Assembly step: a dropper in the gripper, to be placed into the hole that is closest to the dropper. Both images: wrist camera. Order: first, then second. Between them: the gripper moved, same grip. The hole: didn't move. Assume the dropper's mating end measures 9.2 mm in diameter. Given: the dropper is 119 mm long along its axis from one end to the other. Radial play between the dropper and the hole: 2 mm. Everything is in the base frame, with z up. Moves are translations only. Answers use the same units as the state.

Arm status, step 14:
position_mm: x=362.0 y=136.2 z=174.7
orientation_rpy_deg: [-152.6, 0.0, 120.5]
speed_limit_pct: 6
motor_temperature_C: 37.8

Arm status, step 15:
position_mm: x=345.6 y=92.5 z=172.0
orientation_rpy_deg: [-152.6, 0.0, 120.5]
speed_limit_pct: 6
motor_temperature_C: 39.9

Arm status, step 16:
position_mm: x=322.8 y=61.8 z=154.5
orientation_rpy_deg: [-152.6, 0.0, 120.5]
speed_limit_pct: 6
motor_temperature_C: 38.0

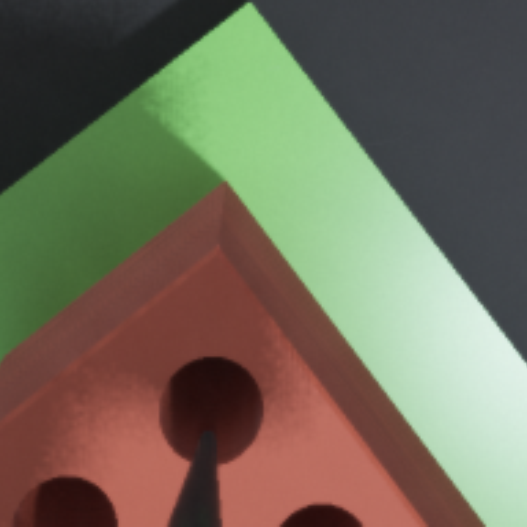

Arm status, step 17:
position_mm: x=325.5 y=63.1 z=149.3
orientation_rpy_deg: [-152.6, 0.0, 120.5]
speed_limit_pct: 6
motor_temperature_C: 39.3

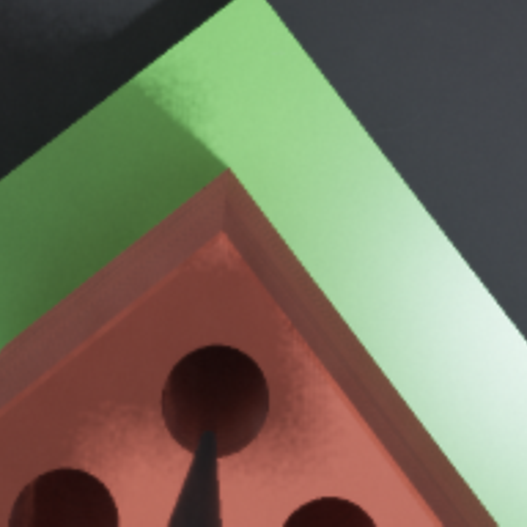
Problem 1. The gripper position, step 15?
x=345.6 y=92.5 z=172.0
